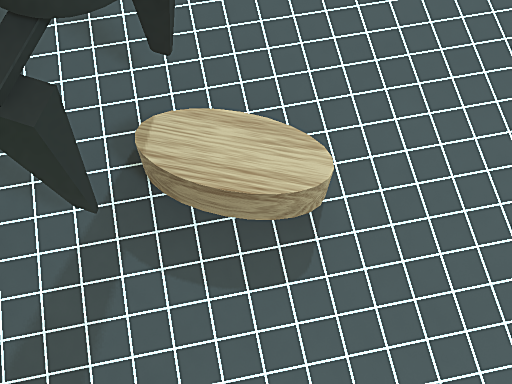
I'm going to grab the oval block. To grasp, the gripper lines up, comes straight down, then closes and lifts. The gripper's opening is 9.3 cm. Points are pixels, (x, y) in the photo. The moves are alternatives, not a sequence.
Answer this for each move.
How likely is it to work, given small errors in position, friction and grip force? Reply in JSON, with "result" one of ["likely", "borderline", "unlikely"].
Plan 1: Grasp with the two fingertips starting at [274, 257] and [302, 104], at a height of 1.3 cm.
{"result": "likely"}
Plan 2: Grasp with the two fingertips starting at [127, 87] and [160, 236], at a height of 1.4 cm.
{"result": "unlikely"}
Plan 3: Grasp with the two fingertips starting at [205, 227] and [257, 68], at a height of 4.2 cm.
{"result": "unlikely"}
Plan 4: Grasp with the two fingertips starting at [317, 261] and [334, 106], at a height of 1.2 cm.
{"result": "borderline"}
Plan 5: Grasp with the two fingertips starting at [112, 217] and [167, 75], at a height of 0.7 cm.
{"result": "unlikely"}
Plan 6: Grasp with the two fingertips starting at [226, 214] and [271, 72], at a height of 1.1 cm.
{"result": "likely"}
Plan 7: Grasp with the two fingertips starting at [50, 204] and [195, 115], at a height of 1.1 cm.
{"result": "unlikely"}
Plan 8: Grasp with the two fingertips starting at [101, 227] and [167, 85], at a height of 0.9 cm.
{"result": "unlikely"}
